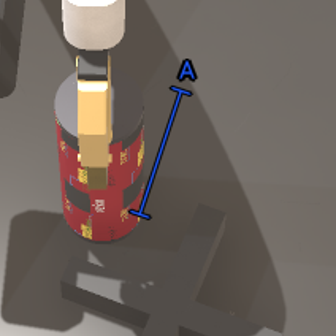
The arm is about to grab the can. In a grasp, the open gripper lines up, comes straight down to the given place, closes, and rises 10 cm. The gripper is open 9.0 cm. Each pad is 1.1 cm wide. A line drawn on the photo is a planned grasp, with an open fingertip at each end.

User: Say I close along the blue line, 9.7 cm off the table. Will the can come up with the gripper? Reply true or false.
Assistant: false
